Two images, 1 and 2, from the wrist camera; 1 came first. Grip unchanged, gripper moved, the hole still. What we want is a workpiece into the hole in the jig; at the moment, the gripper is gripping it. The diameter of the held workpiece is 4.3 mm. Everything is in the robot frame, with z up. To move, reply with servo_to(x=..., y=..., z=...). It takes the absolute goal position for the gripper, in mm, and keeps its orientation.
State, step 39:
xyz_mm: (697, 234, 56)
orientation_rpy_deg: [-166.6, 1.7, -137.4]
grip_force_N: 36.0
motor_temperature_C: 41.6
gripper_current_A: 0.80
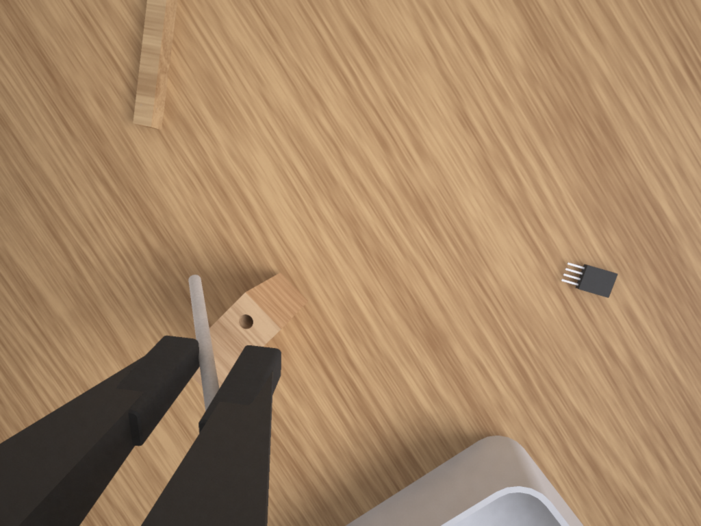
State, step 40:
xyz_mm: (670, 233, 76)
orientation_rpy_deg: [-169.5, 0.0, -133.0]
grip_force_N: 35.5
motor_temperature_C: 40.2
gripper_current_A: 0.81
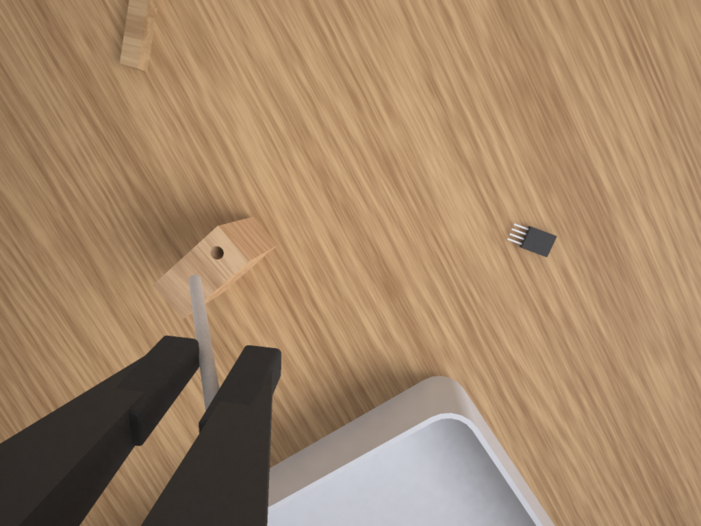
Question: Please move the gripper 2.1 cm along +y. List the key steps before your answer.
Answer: Now at (670, 233, 76)
Move by (0, 21, 0)
x: 670 + 0 = 670
y: 233 + 21 = 254
z: 76 + 0 = 76
Answer: servo_to(x=670, y=254, z=76)
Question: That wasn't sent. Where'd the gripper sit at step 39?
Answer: (697, 234, 56)
